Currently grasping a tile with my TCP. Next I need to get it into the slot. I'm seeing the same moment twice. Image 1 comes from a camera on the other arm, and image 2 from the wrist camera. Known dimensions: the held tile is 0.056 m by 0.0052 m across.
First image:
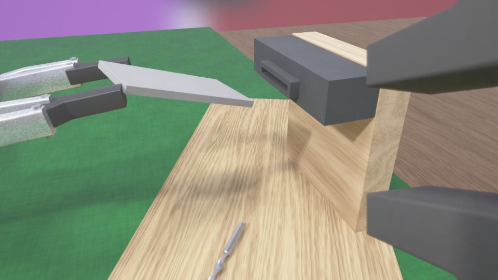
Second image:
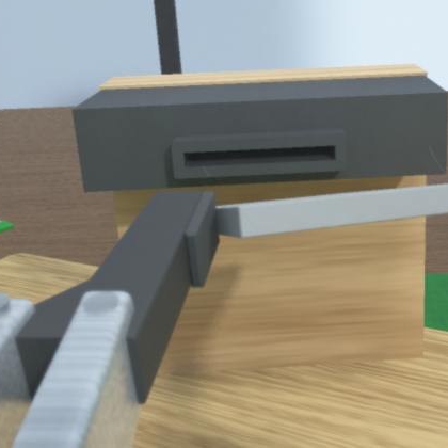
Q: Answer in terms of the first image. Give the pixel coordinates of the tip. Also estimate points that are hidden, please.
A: (233, 92)
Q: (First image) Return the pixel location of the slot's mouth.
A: (273, 78)
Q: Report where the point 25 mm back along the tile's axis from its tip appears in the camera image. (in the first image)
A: (208, 89)
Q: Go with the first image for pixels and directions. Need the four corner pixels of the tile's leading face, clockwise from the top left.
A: (216, 79), (254, 101), (252, 107), (214, 85)
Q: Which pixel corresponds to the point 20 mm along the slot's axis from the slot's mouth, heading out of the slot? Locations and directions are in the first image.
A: (251, 81)
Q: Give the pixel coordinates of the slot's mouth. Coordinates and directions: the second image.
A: (260, 156)
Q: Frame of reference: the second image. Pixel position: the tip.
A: (261, 209)
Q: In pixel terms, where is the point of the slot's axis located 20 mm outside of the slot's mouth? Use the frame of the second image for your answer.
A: (258, 172)
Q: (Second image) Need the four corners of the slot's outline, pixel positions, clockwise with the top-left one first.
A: (183, 152), (335, 145), (335, 160), (184, 167)
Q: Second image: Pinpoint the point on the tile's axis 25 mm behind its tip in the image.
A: (282, 209)
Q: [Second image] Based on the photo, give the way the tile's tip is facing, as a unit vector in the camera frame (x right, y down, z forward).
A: [-0.32, 0.07, 0.95]
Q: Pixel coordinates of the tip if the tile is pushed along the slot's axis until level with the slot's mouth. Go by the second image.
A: (264, 175)
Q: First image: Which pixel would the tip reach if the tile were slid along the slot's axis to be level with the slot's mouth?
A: (273, 87)
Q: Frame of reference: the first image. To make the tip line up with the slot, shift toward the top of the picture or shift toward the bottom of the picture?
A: up
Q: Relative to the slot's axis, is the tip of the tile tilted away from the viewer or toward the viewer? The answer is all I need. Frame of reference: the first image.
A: away
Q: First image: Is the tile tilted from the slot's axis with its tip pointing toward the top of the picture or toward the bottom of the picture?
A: down
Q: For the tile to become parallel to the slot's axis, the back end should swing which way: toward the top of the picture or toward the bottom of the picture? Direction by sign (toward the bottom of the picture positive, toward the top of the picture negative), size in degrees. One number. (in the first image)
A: 12
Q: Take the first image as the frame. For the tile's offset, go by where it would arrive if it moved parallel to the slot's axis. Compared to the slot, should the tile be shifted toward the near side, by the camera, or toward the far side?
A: Toward the near side, 1.8 mm.
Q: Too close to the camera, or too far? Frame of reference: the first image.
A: Too far.
